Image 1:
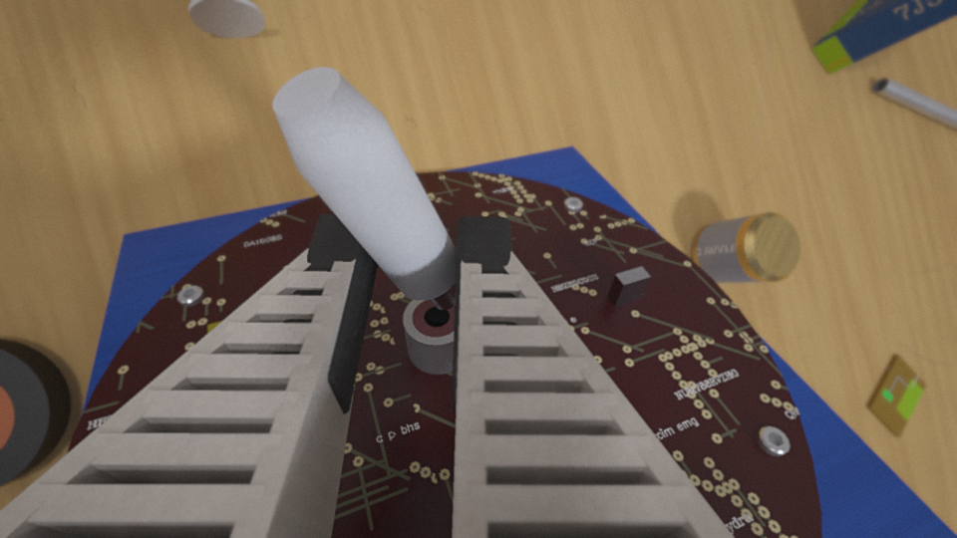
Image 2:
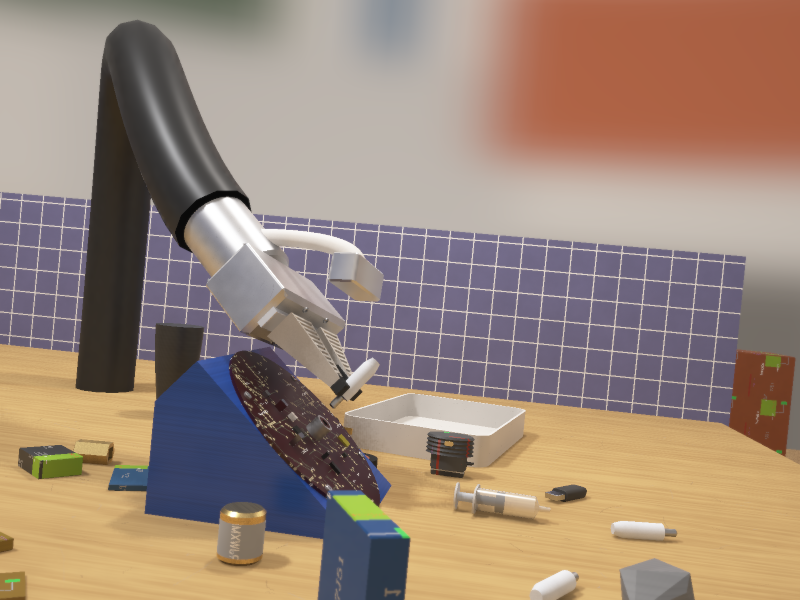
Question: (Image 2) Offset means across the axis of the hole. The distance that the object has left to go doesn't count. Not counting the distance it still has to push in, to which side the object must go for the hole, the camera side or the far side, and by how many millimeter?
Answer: To the far side, 0.8 mm.
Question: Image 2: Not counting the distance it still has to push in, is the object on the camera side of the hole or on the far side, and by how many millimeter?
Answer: On the camera side, 0.8 mm.
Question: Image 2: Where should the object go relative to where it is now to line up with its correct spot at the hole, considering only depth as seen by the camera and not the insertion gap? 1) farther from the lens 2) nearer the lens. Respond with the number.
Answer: 1
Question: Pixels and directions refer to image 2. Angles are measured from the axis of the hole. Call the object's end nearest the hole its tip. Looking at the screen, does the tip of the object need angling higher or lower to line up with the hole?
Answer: Higher
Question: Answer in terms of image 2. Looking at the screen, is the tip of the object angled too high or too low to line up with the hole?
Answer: Too low
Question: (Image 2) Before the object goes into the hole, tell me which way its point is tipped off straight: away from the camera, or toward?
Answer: Toward
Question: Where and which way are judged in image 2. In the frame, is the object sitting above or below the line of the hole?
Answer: Above
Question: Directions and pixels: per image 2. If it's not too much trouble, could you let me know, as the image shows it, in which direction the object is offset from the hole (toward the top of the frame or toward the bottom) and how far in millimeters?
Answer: Toward the top of the frame, 5.4 mm
